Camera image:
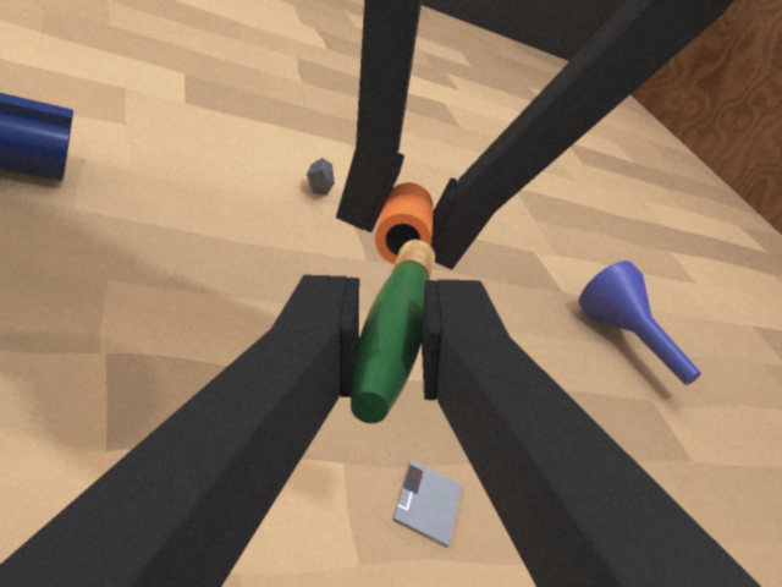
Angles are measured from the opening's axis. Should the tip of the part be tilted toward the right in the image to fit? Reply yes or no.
no
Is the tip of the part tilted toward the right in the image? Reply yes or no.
yes
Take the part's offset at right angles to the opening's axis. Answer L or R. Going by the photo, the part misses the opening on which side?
R
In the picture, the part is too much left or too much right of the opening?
Too much right
